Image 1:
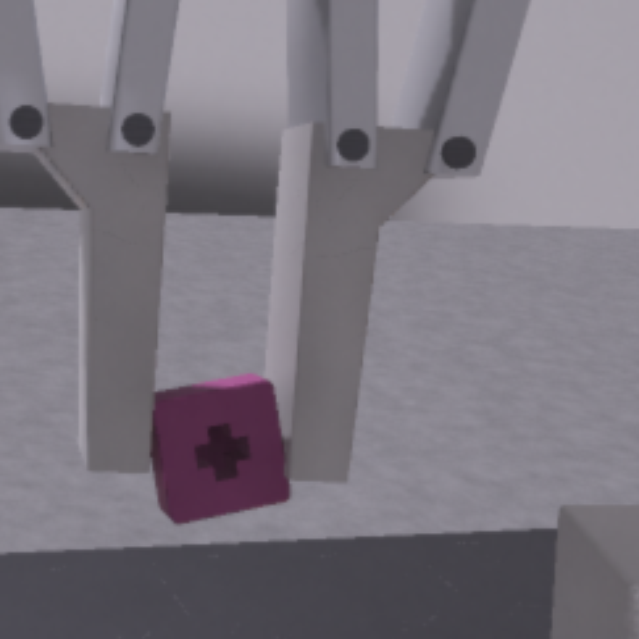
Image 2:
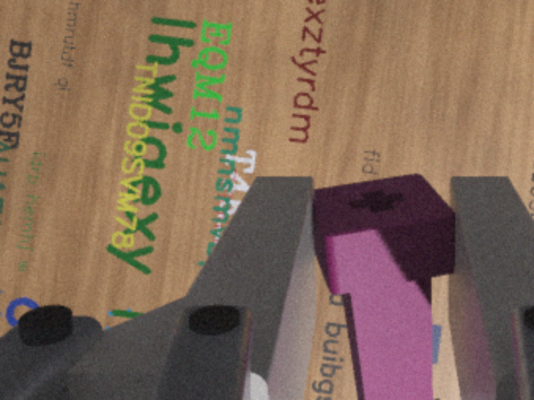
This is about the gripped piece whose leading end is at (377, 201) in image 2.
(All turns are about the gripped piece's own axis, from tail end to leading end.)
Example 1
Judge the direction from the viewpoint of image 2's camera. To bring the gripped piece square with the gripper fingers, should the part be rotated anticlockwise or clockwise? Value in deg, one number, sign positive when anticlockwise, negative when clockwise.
-13.3
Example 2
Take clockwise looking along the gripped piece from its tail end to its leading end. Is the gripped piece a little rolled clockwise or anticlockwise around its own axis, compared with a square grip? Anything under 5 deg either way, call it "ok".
Clockwise
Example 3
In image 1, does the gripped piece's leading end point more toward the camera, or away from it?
Toward
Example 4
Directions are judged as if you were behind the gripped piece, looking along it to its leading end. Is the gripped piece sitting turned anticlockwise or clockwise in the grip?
Clockwise
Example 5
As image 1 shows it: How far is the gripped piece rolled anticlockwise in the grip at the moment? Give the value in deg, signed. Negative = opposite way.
13.3
